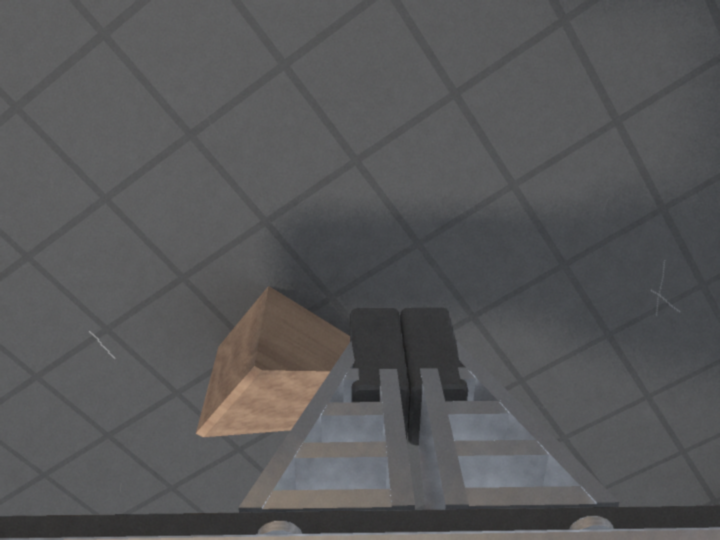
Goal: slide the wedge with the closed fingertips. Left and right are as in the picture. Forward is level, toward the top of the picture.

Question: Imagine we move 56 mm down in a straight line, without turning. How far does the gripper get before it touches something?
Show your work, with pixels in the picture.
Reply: Path of the gripper's tip: [398, 335] to [382, 206]
Height above the table: 50 mm to -6 mm
After 51 mm, a finger hits the table at [385, 233].
Answer: About 51 mm
